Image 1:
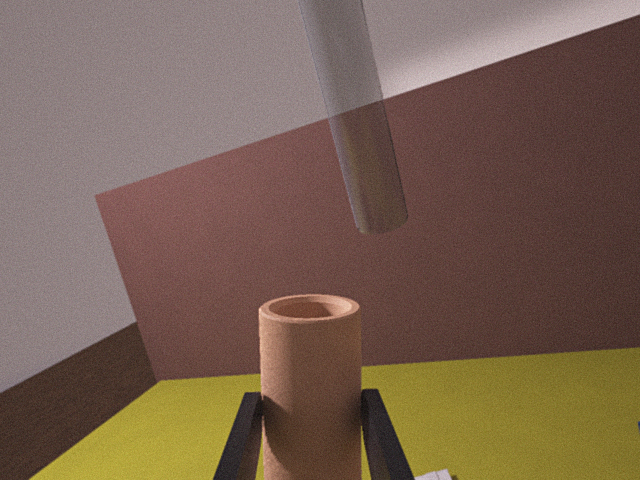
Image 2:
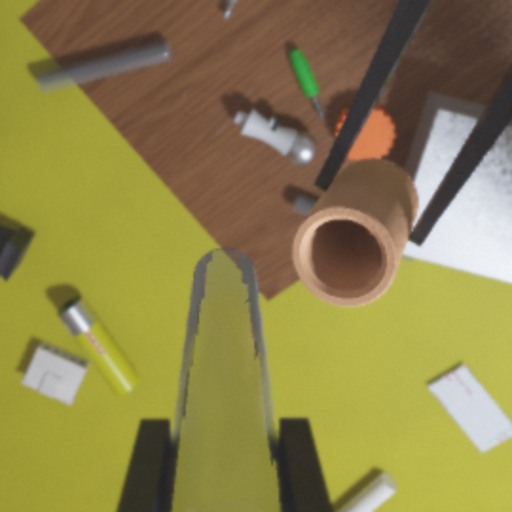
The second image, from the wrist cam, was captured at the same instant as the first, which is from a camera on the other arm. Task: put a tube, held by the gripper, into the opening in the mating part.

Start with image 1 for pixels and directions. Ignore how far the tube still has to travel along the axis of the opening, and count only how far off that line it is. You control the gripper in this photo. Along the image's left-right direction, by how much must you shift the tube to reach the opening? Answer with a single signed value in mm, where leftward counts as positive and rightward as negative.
+15 mm
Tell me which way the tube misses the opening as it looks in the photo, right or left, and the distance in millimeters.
Right, 15 millimeters
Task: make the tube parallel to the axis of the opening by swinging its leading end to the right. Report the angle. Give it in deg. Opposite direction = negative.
-14
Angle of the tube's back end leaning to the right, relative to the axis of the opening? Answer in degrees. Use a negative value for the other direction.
-14
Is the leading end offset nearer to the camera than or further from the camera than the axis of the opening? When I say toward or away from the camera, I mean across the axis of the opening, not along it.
Further
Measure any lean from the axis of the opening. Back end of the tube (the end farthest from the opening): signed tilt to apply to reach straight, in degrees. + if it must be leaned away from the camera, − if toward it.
15°
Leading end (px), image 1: [383, 224]
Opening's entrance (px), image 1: [310, 306]
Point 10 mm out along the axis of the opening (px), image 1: [309, 256]
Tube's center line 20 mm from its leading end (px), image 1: [361, 133]
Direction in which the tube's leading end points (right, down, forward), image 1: [0.27, 0.90, 0.34]
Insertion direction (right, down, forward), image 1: [0.01, 0.99, 0.11]
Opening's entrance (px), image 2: [342, 257]
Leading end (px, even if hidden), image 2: [224, 276]
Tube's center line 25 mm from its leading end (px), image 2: [224, 330]
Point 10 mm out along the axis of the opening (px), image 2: [331, 277]
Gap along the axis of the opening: 16 mm
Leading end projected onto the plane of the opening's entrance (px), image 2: [251, 246]
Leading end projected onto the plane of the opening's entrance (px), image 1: [383, 294]
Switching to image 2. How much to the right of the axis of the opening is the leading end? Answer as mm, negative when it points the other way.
-18
